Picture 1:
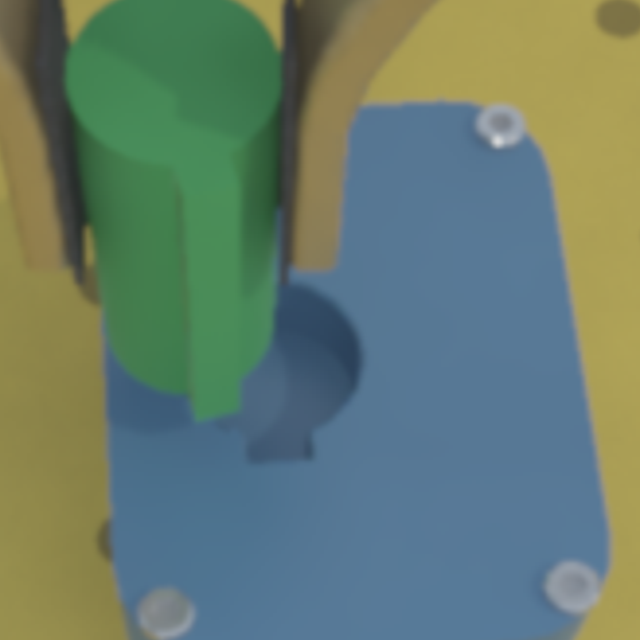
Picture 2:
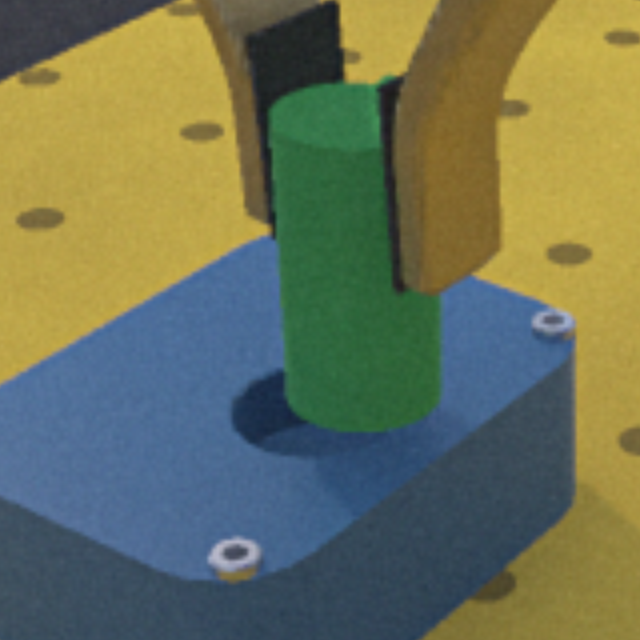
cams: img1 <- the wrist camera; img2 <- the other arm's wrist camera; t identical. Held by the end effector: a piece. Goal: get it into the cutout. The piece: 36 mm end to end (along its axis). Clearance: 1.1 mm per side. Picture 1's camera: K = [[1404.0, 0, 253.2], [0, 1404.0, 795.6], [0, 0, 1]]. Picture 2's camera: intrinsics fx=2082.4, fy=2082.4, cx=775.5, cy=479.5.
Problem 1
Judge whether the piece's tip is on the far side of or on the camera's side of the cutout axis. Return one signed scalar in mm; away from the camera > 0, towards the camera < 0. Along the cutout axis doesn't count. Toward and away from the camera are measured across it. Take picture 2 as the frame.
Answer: -6.8
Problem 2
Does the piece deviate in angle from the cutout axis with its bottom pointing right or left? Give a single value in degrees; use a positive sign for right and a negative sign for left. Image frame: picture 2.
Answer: -2
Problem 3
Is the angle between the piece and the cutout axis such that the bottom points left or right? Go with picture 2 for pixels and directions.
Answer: Left
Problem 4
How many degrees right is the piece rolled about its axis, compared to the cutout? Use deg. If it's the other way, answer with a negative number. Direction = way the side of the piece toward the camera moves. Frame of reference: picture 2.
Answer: 11
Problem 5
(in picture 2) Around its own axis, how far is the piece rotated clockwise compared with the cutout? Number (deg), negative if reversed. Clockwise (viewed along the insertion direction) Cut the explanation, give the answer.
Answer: -11
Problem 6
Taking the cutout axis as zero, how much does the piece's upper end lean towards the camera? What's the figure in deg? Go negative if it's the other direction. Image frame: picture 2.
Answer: -2
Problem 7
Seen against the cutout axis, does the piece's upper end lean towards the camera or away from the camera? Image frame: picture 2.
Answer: Away
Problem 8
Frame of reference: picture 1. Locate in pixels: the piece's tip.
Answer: [189, 319]
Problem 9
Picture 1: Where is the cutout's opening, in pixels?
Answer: [269, 356]
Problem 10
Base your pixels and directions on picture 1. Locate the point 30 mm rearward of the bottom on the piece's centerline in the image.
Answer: [177, 125]
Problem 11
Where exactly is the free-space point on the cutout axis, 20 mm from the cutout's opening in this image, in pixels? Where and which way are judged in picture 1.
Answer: [272, 237]
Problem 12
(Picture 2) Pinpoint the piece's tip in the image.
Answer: [364, 392]
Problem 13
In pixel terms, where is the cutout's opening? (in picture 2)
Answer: [317, 407]
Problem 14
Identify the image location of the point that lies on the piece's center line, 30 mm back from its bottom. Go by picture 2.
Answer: [356, 166]
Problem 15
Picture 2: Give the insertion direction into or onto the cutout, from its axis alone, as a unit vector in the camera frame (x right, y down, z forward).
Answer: [-0.05, 0.81, 0.58]
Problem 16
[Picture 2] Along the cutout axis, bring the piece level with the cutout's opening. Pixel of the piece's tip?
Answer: [368, 434]
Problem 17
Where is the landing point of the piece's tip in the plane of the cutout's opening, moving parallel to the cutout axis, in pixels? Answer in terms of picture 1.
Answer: [191, 353]
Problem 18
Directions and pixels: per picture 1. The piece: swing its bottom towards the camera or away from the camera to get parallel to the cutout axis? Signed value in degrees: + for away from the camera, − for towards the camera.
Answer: -3
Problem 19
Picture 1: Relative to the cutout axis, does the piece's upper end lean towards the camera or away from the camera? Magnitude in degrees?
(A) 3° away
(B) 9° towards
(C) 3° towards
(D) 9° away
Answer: C
